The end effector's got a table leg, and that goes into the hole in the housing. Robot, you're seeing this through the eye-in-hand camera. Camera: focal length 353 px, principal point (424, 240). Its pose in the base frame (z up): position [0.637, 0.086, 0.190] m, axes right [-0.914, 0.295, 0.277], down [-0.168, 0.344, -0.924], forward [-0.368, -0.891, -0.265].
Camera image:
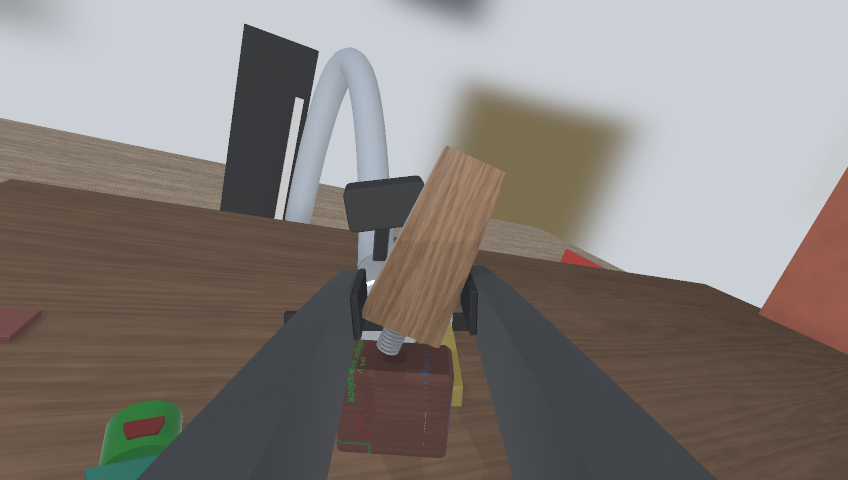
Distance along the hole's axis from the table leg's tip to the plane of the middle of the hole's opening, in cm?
0.21 cm
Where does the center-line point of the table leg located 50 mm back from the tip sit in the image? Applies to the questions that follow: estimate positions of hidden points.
(437, 238)
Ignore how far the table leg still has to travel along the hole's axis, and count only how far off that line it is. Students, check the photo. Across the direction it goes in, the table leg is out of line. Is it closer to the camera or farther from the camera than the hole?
Farther
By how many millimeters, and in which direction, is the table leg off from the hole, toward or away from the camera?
2.2 mm away from the camera
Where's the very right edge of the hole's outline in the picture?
(408, 356)
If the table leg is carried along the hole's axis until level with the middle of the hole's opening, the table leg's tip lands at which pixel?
(387, 352)
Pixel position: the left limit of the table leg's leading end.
(376, 344)
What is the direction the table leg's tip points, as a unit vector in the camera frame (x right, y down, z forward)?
[-0.40, 0.89, 0.19]
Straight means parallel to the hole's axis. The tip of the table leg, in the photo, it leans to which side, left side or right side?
left
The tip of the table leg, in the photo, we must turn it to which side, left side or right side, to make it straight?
right
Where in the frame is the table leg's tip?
(387, 348)
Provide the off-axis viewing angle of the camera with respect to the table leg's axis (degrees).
61 deg
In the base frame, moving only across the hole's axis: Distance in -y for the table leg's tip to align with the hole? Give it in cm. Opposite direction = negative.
-0.29
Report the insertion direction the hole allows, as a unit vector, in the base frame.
[-0.21, 0.06, -0.98]
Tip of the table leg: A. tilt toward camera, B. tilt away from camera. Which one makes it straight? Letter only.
B
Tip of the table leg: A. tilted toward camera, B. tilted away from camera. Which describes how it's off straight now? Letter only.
A
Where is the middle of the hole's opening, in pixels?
(395, 355)
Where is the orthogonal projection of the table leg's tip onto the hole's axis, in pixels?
(395, 351)
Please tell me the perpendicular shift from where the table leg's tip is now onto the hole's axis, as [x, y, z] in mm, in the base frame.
[-2.6, 2.9, 0.7]
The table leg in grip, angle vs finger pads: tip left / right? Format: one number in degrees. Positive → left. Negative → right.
25
